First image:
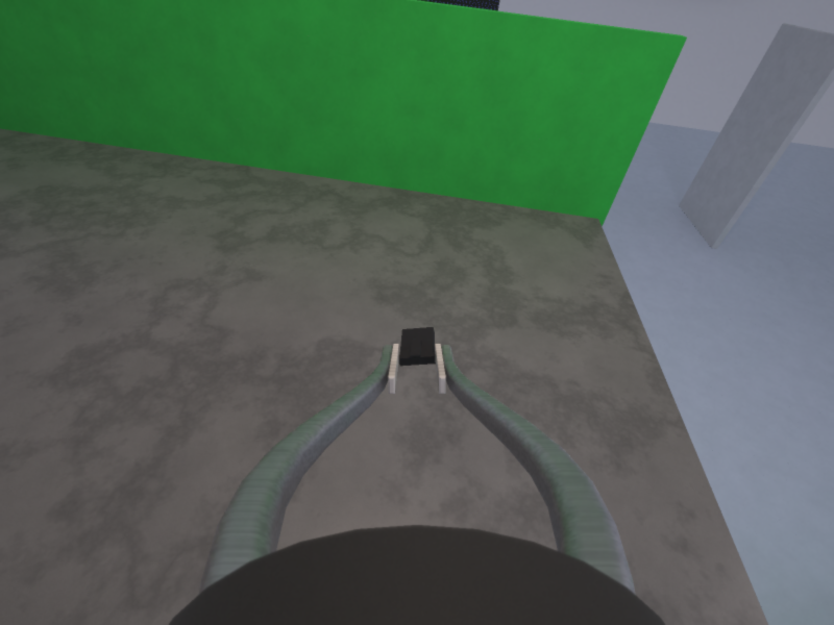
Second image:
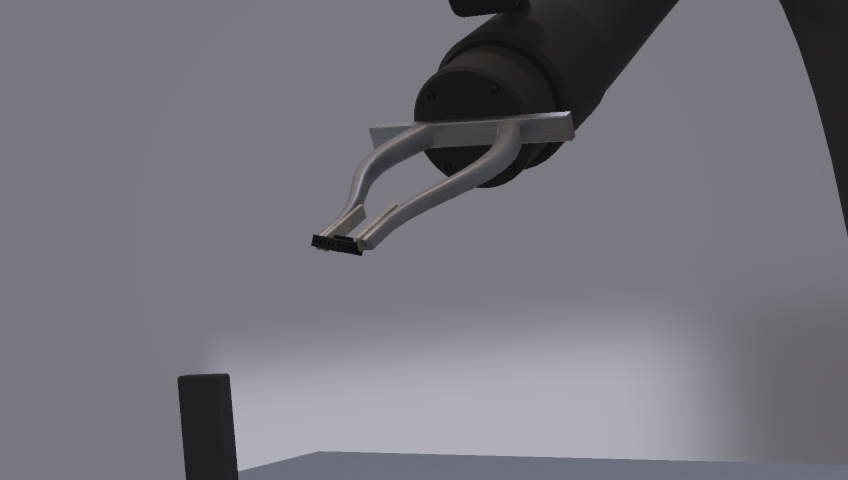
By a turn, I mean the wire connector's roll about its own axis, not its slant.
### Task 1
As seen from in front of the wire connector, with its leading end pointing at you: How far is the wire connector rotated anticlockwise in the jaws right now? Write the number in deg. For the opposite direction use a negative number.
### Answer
-10

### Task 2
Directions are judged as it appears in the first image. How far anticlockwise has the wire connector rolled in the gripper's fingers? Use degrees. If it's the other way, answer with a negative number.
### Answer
10
